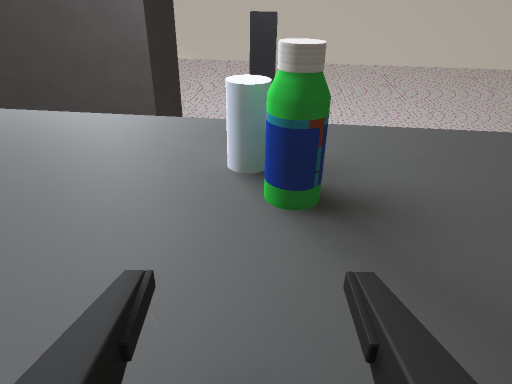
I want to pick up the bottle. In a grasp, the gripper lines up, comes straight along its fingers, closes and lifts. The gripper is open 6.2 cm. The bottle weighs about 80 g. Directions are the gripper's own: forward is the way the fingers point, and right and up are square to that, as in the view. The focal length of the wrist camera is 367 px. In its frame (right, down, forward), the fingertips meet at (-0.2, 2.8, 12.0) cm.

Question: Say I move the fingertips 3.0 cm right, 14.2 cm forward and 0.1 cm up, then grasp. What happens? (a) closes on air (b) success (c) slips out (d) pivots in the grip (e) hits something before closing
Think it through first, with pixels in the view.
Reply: Open fingertips: (250, 131) and (343, 132)
Their height above the table: 4.7 cm
Way in: clear.
The fingers overlap it by 2.3 cm from their tips.
Width at the pads: 3.9 cm
Once gripped, the pads press on it head-on.
Weight: about 80 g
Center of mass: (295, 134)
The pads can hold that.
Answer: b

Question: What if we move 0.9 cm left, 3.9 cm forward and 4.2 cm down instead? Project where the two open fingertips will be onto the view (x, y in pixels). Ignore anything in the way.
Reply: (165, 289) and (295, 290)

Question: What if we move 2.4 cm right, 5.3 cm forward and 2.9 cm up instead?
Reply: (235, 137) and (383, 139)

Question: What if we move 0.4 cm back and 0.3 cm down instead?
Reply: (153, 294) and (345, 296)

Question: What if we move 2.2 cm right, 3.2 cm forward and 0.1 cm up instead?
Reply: (228, 222) and (382, 224)
